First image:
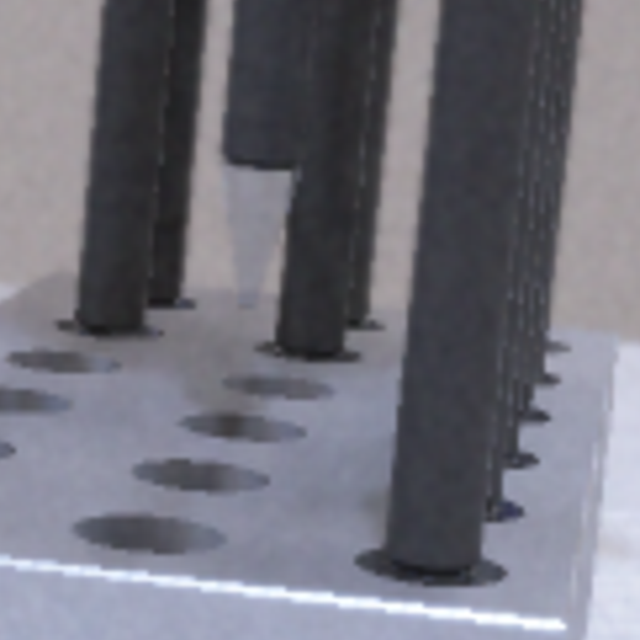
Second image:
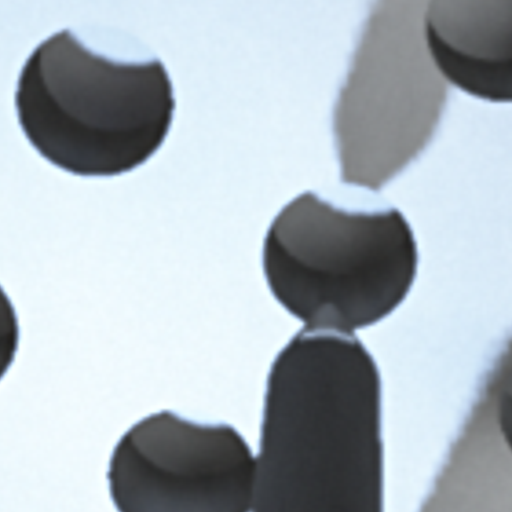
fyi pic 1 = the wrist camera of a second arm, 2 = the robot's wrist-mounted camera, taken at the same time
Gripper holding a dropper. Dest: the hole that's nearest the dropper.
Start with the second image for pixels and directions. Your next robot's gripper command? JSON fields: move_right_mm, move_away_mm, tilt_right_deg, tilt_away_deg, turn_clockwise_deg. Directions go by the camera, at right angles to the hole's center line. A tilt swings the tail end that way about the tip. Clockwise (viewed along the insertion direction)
{"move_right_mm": 0.8, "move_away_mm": -0.1, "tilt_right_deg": 0, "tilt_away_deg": 0, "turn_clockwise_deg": 0}
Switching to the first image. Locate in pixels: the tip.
[247, 305]
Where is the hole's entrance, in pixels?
[242, 427]
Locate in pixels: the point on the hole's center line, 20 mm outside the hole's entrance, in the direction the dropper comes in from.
[259, 246]
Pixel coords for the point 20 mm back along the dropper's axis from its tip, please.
[264, 122]
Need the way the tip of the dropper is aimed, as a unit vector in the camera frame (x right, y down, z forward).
[-0.11, 0.99, 0.12]
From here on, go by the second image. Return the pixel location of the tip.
[327, 313]
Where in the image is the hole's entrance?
[339, 258]
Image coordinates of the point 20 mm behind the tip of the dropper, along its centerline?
[322, 408]
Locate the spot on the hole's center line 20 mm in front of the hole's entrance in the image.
[336, 340]
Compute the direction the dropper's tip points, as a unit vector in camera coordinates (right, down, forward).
[0.00, -0.27, 0.96]
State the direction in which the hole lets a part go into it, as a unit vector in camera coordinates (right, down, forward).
[0.00, -0.27, 0.96]
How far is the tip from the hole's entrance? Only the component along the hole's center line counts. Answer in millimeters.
14 mm
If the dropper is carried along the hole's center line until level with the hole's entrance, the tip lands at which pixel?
[330, 259]
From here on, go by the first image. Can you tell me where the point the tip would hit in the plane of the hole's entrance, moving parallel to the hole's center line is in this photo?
[235, 427]
